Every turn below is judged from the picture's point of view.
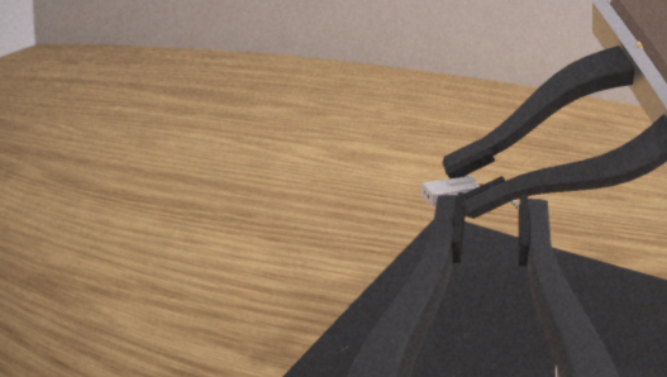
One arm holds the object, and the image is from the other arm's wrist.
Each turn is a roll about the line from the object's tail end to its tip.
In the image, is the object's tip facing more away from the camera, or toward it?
Toward

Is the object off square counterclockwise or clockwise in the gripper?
Counterclockwise

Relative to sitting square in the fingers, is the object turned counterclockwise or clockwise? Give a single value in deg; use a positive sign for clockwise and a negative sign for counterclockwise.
-30
